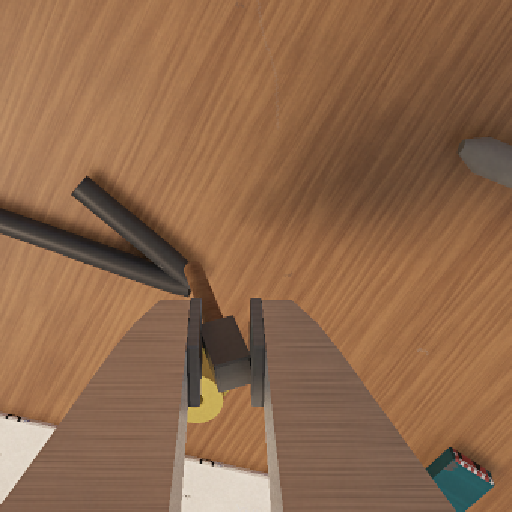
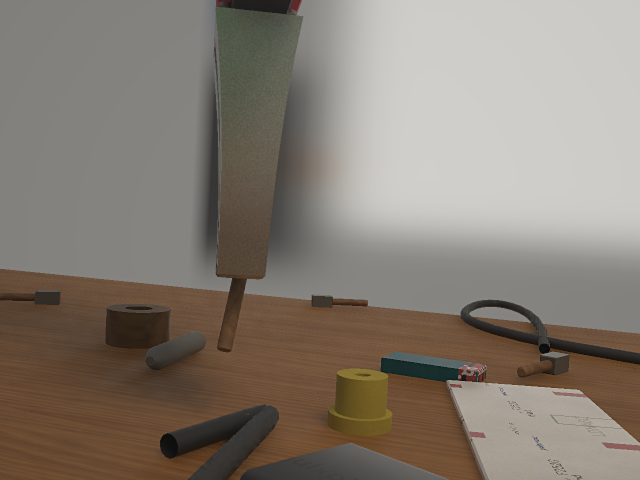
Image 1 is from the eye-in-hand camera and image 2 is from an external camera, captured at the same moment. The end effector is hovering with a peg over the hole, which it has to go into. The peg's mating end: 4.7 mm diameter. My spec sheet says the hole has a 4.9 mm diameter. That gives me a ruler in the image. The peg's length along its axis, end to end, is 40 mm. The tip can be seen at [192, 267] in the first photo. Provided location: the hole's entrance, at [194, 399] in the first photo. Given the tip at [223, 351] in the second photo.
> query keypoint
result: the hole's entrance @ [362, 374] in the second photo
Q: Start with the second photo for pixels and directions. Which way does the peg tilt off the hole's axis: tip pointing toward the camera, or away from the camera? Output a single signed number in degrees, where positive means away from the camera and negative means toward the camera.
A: -20

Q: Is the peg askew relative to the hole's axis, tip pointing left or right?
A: Left

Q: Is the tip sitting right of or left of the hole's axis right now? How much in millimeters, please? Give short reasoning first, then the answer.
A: Tip at [223, 351], hole at [362, 374]
Gap along the axis ≈ 6.0 mm
Pushed straight in, it lands at [222, 370]
Its miss has a component of 139.8 px left
Scale that way ≈ 3.21 px/mm
Offset = 139.8 / 3.21 = 43.6 mm
So: Left, 43.6 mm

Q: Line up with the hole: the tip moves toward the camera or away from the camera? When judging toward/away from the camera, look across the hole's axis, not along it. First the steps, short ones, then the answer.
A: The second photo: tip at [223, 351], hole at [362, 374]
The first photo: tip at [192, 267], hole at [194, 399]
Let g be the gap along the axis, d the offset away from the second photo's camera, and s the offset to the right in the second photo
s ≈ -43.5 mm
In the second photo it looks 3.9 mm out along the axis: 0.98 g + 0.22 d + 0.02 s = 3.9
In the first photo it looks -6.0 mm across the axis (right is positive): 1.0 d + 0.03 s = -6.0
Solving: g = 5.9 mm, d = -4.7 mm
So: Away
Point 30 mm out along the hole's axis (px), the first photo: [182, 469]
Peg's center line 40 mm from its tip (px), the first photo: [235, 375]
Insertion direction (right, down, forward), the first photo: [0.06, -0.48, 0.88]
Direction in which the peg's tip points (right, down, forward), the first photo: [-0.25, -0.61, 0.75]
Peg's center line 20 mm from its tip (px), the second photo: [237, 288]
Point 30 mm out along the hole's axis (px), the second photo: [368, 279]
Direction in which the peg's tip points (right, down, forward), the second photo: [-0.18, 0.94, -0.30]
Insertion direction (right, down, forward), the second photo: [-0.06, 1.00, 0.04]
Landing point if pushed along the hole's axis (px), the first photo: [195, 257]

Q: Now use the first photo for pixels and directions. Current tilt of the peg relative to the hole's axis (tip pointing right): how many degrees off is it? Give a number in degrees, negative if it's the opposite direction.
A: -20
